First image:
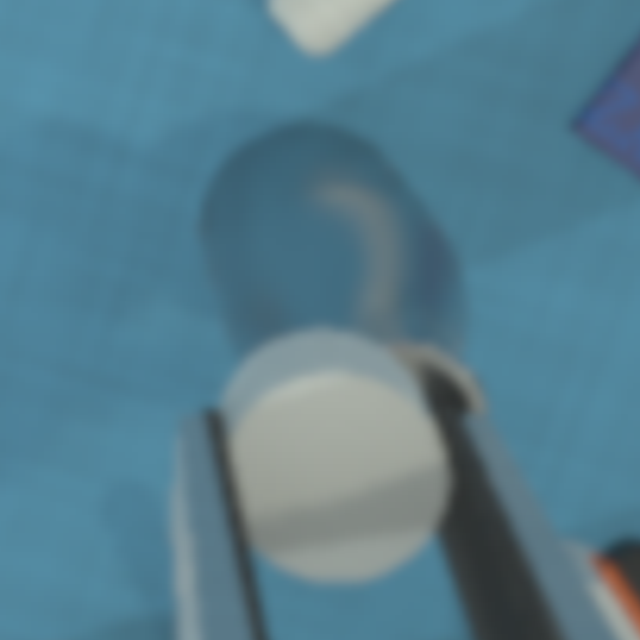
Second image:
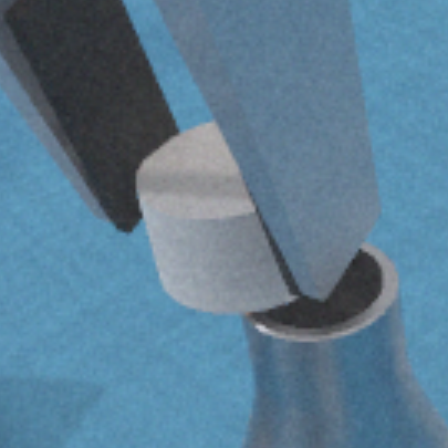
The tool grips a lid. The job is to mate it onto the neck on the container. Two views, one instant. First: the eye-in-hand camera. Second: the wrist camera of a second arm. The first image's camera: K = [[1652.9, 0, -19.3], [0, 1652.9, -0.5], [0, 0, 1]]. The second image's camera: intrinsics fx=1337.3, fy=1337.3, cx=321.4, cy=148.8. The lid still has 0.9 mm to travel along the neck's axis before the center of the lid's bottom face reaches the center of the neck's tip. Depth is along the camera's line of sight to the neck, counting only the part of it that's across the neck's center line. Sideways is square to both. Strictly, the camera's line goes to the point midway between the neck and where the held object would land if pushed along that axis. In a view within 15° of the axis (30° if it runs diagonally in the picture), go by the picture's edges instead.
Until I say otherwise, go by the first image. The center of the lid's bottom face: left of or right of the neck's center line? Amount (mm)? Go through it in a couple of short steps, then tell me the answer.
Leading end at (322, 427), neck at (404, 425)
Gap along the axis ≈ 0.9 mm
Pushed straight on, it lands at (321, 424)
Its miss has a component of 75.9 px left
Scale that way ≈ 8.9 px/mm
Offset = 75.9 / 8.9 = 8.5 mm
=> 8.5 mm left
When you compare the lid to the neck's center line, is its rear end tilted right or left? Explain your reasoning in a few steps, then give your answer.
Leading end at (322, 427)
10 mm back along its center line: (331, 464)
If it were straight, that would be at (337, 467)
The difference has a component of 4.3 px left
At about 9.4 px/mm, that's 4.3 / 9.4 = 0.5 mm
Its rear end leans asin(0.5 / 10) = 3° that way, so its leading end points right
=> left
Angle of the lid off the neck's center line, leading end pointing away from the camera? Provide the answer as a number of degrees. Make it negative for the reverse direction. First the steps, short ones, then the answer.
If it were straight, the lid would be seen about 26° from end-on
It's seen about 23° from end-on
Its rear end leans 26 - 23 = 3° closer to the camera, so its leading end points farther from the camera
=> +3
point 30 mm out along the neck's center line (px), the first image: (471, 559)
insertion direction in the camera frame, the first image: [0.04, -0.17, 0.98]
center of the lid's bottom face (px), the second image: (252, 256)
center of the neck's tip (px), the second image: (317, 283)
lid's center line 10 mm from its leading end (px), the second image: (237, 188)
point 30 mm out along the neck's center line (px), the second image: (283, 67)
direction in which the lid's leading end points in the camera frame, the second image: [0.16, 0.85, 0.50]
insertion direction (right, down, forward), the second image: [0.12, 0.82, 0.55]
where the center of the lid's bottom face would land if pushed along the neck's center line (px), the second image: (254, 263)
